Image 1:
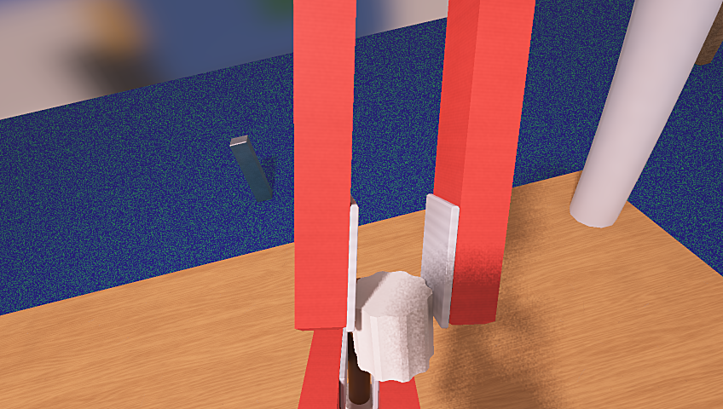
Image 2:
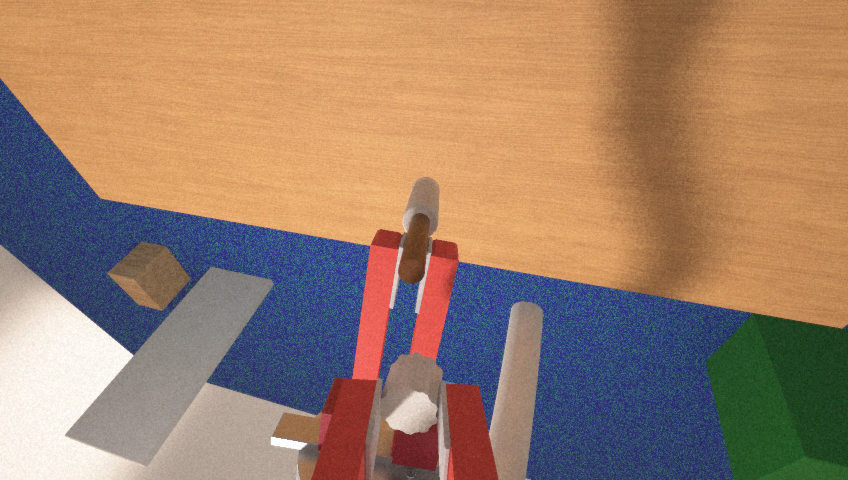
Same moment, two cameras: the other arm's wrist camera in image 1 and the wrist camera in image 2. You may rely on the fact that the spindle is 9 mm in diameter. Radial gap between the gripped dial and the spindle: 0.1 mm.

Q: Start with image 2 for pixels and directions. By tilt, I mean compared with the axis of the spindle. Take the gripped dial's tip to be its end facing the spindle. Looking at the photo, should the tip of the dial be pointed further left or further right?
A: It should be pointed further left.
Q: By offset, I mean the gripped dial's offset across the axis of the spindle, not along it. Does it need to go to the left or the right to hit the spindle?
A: left
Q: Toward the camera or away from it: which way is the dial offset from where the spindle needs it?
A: Away
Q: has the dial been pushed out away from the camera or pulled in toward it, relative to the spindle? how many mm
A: pushed out away from the camera, 39 mm
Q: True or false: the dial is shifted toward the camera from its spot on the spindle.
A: False
